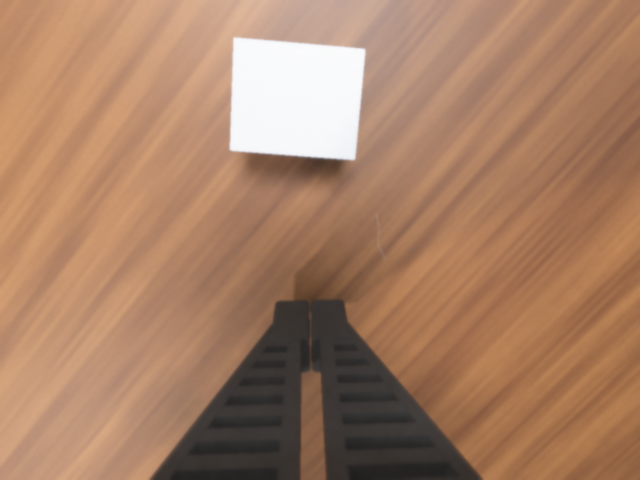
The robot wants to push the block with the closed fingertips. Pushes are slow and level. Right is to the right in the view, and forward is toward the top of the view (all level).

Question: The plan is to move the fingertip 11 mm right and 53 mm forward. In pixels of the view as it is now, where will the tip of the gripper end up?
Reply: (347, 143)

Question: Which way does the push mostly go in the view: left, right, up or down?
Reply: up

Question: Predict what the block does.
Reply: It slides, and turns counterclockwise by about 15° (seen from above).
